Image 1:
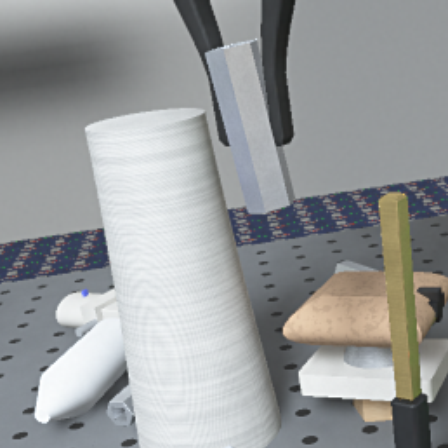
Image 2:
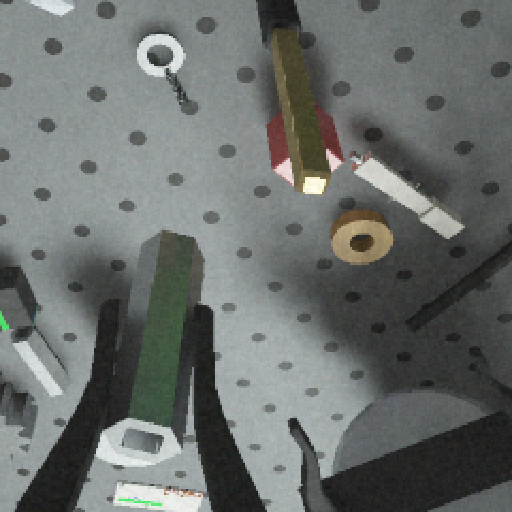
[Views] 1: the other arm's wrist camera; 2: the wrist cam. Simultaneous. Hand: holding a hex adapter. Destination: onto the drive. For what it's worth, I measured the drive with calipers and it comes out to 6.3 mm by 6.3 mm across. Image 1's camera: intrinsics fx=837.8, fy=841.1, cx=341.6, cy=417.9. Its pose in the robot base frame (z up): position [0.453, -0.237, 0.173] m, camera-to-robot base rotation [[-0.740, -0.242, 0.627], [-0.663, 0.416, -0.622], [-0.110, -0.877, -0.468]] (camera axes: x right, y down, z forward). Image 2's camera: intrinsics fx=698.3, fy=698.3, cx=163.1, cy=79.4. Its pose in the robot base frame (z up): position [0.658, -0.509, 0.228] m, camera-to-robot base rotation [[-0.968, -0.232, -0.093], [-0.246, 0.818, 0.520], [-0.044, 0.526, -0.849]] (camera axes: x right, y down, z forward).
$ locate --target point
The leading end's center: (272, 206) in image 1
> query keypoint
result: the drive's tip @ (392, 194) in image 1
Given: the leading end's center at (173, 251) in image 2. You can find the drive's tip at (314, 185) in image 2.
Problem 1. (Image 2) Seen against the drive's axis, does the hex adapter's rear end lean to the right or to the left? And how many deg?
5 deg left
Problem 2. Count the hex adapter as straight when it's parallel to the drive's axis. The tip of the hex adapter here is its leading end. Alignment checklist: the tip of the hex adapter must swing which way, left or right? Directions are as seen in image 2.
left
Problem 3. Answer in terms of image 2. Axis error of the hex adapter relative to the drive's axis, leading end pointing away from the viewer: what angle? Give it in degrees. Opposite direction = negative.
-2
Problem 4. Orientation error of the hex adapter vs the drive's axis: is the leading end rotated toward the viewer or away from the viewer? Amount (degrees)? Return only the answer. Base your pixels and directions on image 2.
2 deg toward
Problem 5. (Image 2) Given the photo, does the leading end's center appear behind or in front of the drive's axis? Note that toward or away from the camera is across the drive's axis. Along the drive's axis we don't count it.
Behind
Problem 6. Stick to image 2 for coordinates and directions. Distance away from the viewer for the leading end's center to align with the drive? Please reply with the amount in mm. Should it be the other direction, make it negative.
-15
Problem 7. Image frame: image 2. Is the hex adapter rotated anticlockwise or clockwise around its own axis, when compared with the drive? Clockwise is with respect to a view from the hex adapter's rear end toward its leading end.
Clockwise
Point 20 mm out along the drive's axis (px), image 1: (386, 121)
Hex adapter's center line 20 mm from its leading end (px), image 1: (253, 134)
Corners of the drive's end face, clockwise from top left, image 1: (380, 196), (389, 192), (404, 192), (395, 197)
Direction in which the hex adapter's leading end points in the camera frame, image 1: [0.21, 0.86, 0.46]
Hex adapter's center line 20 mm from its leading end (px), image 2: (160, 328)
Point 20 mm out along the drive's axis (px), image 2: (329, 257)
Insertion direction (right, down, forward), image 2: [0.04, -0.53, 0.85]
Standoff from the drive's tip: 1 mm
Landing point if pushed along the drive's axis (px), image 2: (173, 247)
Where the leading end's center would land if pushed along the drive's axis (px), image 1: (272, 210)
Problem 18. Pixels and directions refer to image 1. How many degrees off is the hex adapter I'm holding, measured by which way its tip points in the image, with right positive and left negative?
6°
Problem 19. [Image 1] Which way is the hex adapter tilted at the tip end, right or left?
Right
